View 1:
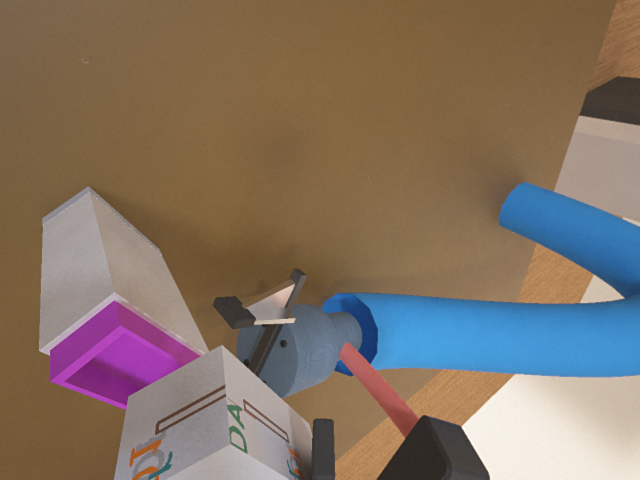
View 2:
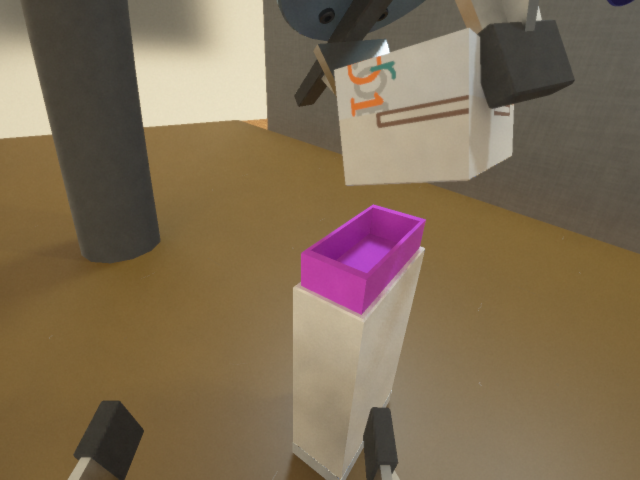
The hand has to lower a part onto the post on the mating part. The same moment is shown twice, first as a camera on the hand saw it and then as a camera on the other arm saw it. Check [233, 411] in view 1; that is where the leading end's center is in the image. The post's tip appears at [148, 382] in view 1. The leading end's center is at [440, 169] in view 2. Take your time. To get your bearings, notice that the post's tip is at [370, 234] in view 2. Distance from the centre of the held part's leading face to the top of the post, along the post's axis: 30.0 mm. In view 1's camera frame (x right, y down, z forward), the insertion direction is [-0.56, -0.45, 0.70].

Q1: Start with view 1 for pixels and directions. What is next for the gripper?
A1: Swing the part's back end 17.0° right, pivoting on its leading end. Move the part 20.4 mm left and 4.6 mm to the far side. Then guide it straight on.

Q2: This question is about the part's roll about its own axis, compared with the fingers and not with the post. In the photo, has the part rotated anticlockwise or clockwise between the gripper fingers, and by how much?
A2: It has rotated 25.5° anticlockwise between the fingers.

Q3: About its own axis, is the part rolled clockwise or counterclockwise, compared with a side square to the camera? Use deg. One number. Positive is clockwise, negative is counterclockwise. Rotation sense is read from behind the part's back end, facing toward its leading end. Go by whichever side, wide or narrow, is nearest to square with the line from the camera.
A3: -28.5
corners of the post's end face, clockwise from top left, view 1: [50, 381], [120, 325], [217, 382], [169, 425]
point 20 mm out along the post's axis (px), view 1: [161, 429]
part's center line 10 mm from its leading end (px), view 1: [236, 443]
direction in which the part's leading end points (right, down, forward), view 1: [-0.29, -0.54, 0.79]
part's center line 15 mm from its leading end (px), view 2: [439, 112]
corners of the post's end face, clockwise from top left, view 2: [301, 252], [373, 204], [425, 219], [366, 280]
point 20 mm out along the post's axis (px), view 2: [377, 182]
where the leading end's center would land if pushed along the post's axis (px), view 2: [419, 258]
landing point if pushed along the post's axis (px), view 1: [202, 347]

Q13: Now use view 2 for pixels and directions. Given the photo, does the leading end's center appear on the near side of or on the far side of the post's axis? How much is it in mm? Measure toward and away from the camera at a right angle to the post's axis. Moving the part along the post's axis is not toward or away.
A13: 10.8 mm to the near side

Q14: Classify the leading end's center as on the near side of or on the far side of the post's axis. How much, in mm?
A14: 10.8 mm to the near side
